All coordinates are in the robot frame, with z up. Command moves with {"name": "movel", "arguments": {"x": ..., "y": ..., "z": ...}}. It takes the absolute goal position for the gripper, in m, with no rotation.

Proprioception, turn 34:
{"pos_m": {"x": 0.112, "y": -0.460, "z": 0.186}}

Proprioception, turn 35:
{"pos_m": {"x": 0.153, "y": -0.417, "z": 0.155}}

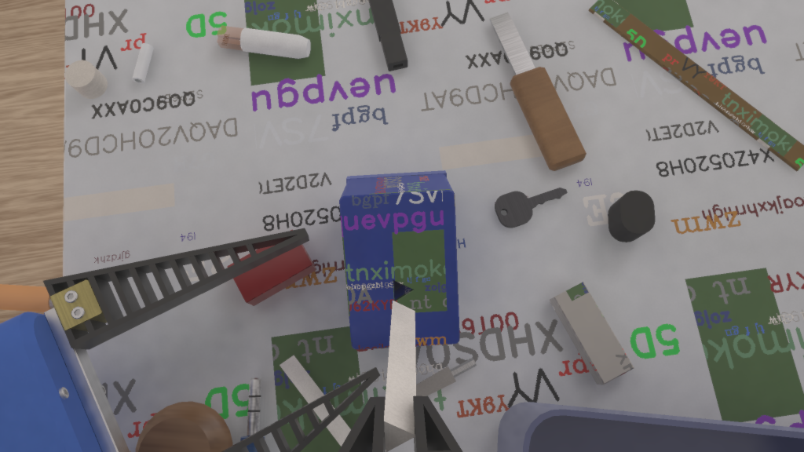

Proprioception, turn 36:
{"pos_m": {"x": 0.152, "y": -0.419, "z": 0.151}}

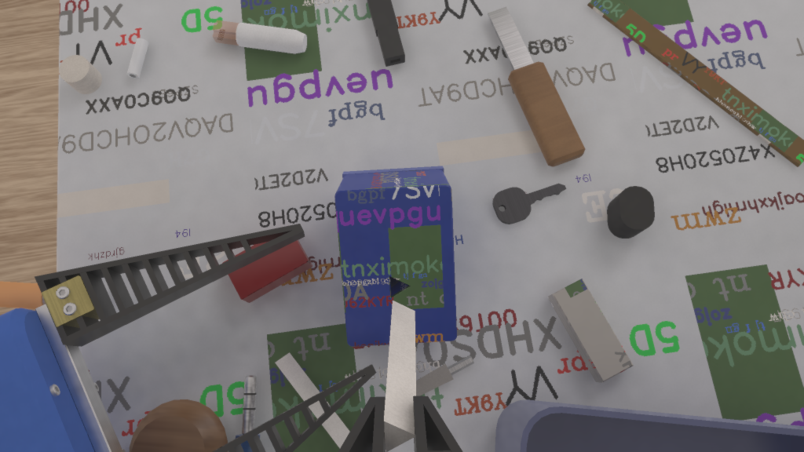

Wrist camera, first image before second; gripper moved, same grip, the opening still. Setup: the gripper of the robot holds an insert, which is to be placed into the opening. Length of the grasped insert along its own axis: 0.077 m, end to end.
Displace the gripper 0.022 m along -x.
{"name": "movel", "arguments": {"x": 0.130, "y": -0.419, "z": 0.151}}
